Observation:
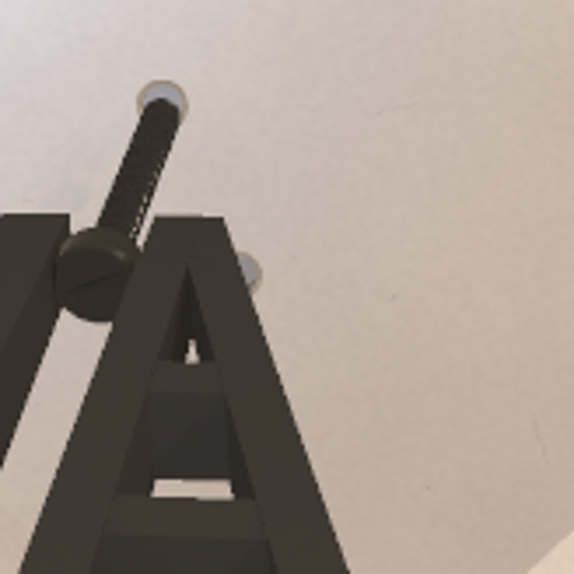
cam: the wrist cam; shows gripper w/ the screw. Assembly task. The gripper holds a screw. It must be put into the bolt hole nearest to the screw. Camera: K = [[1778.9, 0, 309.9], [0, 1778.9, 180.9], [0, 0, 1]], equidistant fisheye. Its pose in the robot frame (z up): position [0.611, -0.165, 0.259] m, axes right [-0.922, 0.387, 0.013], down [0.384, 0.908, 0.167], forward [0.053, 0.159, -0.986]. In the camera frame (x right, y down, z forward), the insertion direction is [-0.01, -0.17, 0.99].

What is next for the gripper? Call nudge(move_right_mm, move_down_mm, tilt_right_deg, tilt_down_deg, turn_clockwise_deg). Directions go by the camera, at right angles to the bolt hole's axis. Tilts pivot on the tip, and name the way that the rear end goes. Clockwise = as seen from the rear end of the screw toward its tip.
nudge(-0.5, 0.1, 5, -15, 0)
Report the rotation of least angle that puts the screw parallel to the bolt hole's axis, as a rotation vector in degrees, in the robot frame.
[12, -11, 0]
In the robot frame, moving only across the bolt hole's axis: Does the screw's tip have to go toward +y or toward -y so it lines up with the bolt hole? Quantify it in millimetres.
0 mm
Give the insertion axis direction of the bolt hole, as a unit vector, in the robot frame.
[0.00, 0.00, -1.00]
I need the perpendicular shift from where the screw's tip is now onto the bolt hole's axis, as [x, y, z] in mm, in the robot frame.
[0.5, -0.1, 0.0]
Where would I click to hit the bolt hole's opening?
(162, 105)
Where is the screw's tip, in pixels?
(162, 115)
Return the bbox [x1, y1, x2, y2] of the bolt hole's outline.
[141, 85, 182, 126]
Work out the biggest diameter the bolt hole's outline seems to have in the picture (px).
41 px
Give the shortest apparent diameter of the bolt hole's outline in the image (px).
40 px
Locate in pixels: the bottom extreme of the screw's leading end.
(163, 132)
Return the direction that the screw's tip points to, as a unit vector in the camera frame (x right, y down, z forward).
[0.08, -0.42, 0.91]
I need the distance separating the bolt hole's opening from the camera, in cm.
14.1 cm
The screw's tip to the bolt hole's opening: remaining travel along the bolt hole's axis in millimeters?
Unclear when looking along the axis: about 1 to 16 mm. A side view would help.
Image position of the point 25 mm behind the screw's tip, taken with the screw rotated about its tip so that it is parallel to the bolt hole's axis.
(134, 168)
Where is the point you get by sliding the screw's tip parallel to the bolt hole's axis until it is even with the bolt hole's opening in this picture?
(167, 104)
